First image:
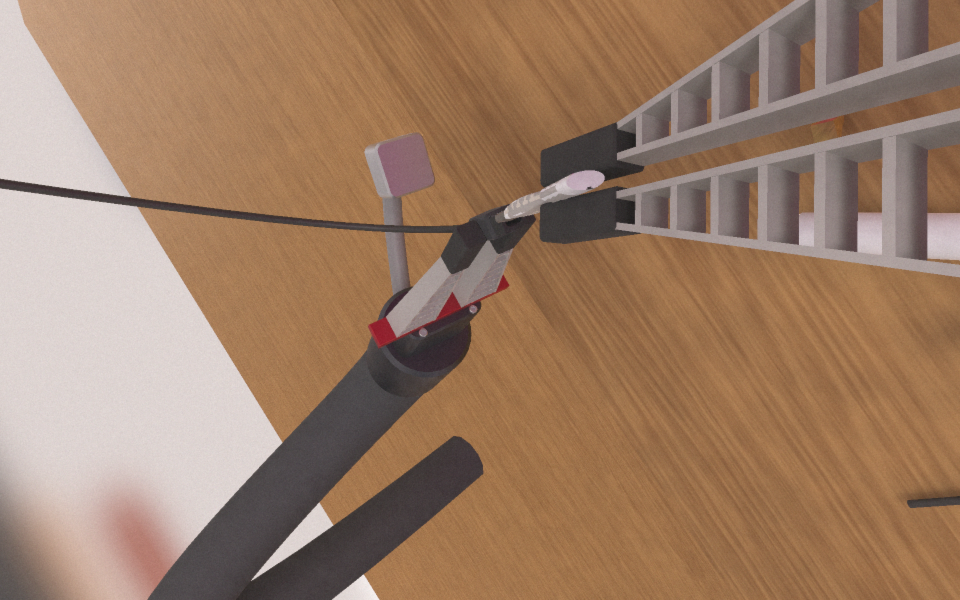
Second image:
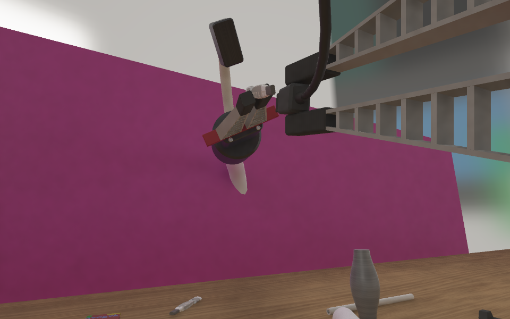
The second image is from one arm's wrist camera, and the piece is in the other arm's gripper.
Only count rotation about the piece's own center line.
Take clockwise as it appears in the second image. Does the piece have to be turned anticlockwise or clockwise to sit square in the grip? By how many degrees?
anticlockwise, 12°
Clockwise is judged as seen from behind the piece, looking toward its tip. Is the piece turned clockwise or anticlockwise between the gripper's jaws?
anticlockwise
